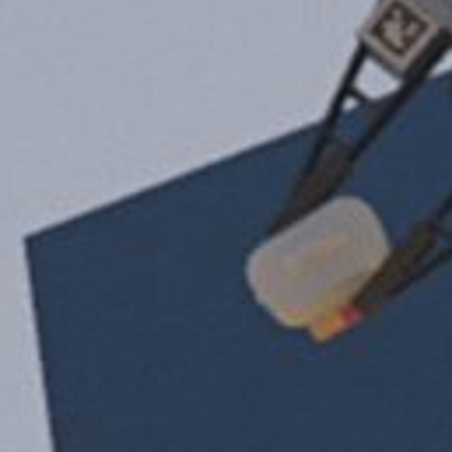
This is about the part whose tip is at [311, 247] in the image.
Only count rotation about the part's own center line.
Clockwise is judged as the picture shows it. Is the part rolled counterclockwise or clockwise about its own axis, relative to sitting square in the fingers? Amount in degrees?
clockwise, 18 degrees

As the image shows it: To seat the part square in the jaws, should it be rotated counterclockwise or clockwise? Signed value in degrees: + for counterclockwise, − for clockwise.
18
